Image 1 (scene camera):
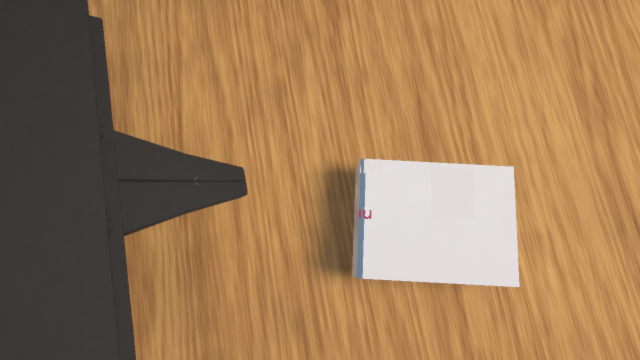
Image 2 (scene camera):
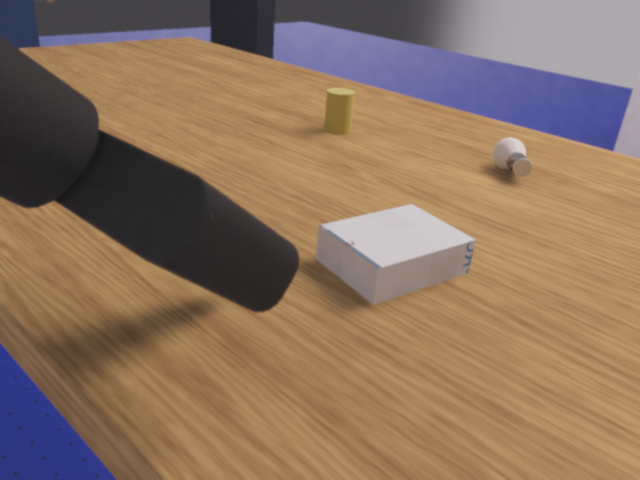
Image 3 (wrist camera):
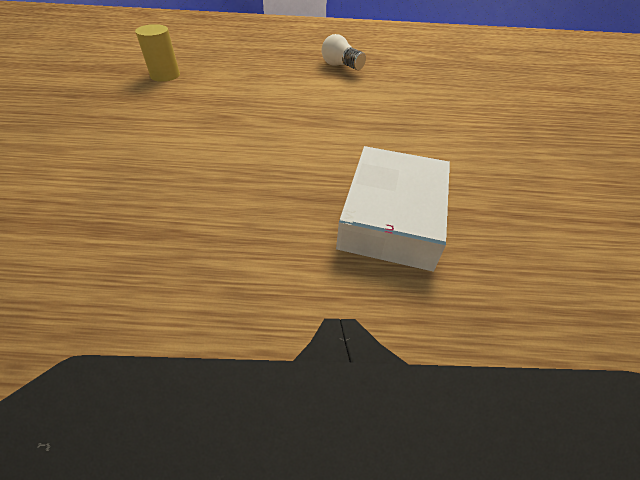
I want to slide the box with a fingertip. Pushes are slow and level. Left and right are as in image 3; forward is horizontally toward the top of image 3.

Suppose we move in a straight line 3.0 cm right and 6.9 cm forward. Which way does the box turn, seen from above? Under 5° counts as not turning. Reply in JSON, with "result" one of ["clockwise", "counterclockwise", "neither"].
{"result": "neither"}

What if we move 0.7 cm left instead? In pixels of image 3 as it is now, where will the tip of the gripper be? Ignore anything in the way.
(323, 324)

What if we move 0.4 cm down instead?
(338, 329)
